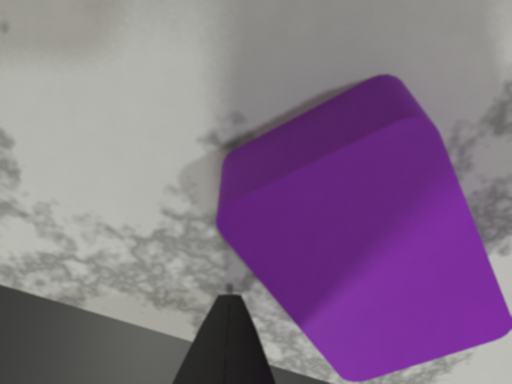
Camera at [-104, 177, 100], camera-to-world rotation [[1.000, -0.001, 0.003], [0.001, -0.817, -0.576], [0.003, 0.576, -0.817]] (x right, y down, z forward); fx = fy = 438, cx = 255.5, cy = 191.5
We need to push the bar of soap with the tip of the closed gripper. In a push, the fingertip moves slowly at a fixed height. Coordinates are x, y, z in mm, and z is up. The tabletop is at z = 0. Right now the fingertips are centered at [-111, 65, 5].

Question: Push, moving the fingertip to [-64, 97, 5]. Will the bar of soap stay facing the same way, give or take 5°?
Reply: No.
